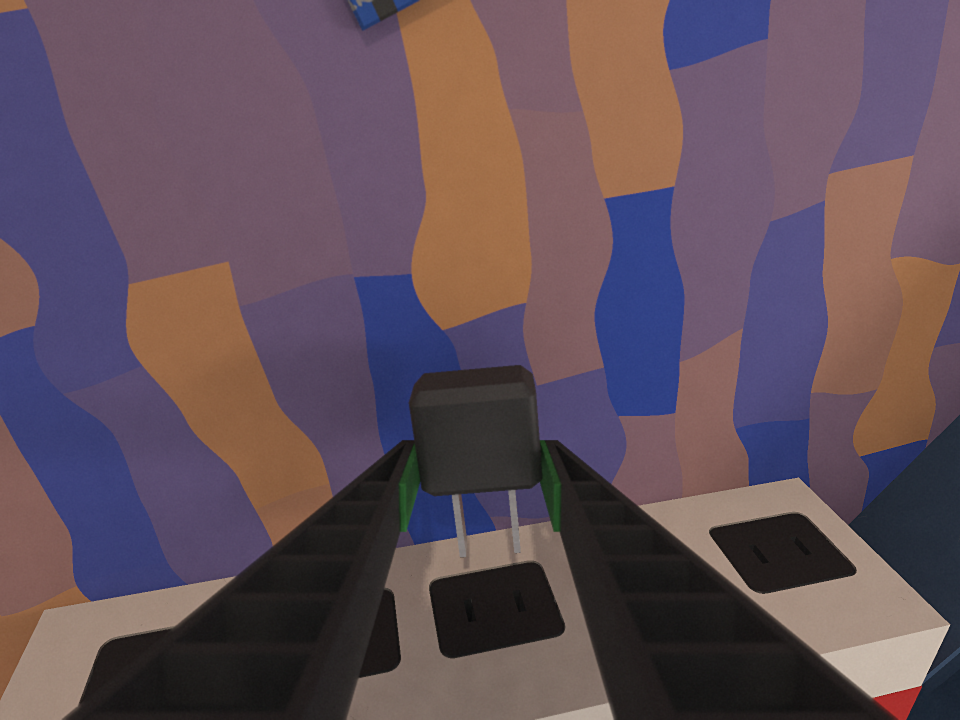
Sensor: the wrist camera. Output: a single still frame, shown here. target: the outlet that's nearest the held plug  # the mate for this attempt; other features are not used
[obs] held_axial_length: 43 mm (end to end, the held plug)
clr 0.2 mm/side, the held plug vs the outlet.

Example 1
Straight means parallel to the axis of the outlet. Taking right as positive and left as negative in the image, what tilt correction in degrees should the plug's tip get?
-4°

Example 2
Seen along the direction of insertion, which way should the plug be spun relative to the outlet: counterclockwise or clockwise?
It should be spun counterclockwise.

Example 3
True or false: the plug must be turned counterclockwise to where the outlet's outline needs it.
True

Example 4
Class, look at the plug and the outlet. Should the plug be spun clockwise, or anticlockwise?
anticlockwise

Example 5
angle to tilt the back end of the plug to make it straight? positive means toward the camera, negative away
+9°

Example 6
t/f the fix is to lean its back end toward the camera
true

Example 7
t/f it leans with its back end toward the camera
false
